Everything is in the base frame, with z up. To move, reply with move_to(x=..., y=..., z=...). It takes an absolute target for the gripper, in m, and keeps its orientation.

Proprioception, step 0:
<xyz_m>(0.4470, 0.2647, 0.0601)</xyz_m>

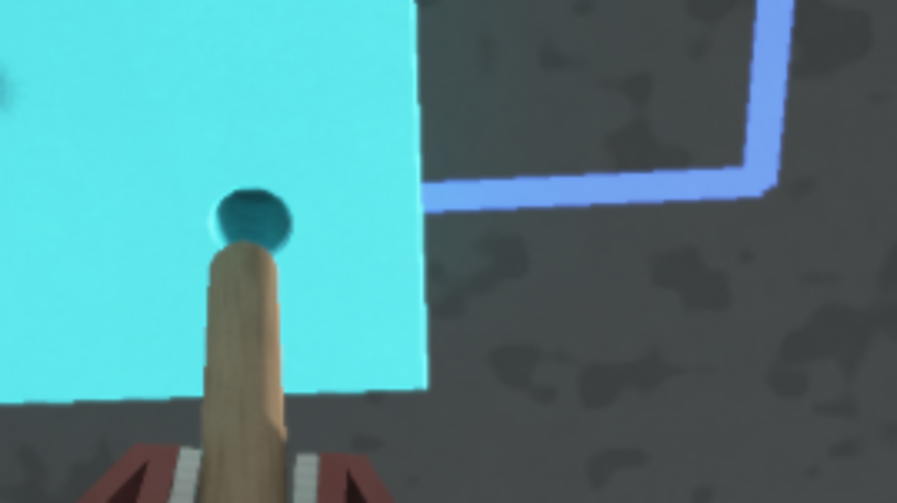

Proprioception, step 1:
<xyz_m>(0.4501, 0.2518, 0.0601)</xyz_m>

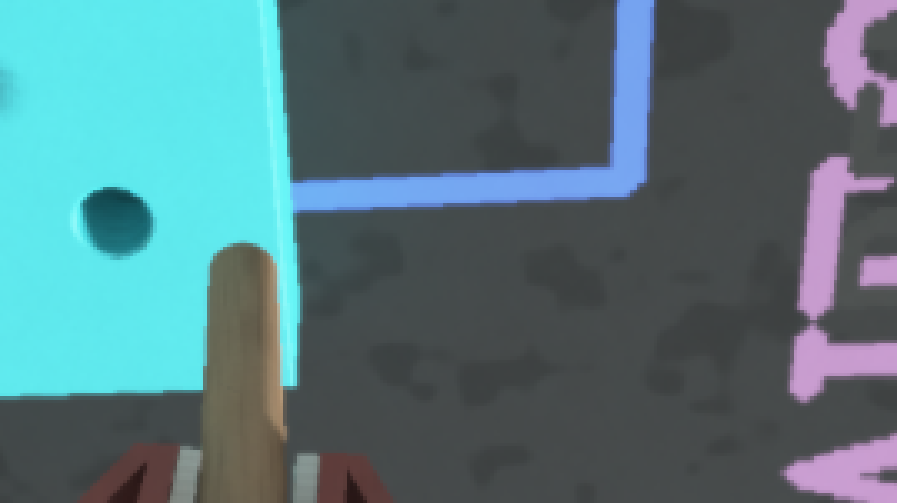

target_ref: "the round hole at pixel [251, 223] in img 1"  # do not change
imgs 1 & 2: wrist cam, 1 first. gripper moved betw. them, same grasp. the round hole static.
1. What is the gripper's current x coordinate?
0.4501

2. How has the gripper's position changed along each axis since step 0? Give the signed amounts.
(0.0031, -0.0129, 0.0000)

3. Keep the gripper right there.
move_to(x=0.4501, y=0.2518, z=0.0601)
